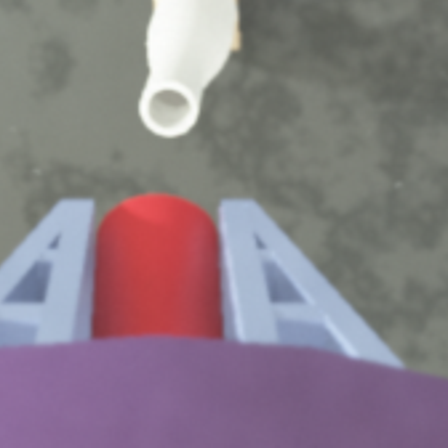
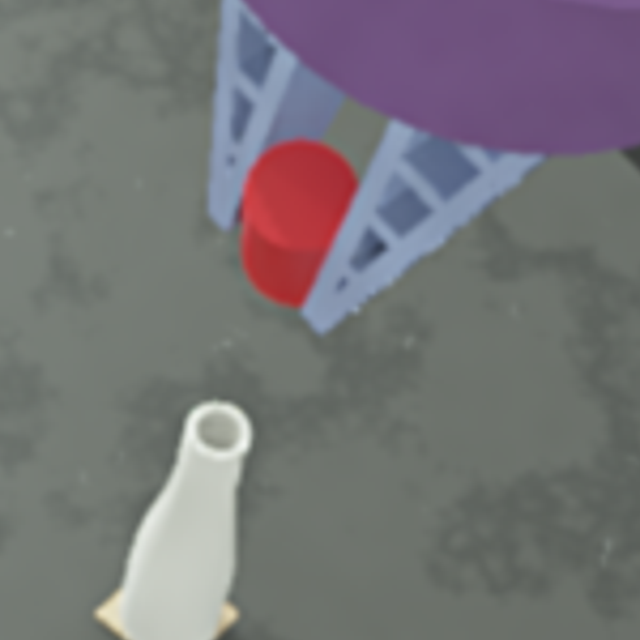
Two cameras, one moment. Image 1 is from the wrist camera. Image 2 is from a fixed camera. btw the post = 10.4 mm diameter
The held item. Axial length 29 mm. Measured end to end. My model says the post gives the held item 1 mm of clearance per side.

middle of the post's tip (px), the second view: (218, 430)
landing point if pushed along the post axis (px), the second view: (243, 442)
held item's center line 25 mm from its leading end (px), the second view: (301, 202)
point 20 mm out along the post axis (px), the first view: (157, 148)
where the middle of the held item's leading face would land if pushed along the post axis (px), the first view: (192, 101)
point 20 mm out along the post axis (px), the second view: (235, 369)
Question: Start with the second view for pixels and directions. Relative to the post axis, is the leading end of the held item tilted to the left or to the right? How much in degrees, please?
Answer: right, 4°
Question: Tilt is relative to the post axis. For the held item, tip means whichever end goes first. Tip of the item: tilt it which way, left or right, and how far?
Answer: 4° to the left
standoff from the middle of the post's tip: 58.6 mm
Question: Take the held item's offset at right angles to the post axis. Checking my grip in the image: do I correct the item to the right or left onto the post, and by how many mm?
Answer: Left, 4.5 mm
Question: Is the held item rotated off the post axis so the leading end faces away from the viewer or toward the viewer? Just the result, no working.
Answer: away
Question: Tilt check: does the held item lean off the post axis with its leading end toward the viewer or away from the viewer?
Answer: away
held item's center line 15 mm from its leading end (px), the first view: (157, 317)
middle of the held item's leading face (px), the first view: (157, 239)
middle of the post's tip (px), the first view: (168, 108)
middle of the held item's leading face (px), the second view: (296, 254)
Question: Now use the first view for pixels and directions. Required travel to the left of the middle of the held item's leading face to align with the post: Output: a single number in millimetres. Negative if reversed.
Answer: 3.8
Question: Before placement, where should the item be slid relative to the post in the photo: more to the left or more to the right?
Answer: It should be slid more to the left.
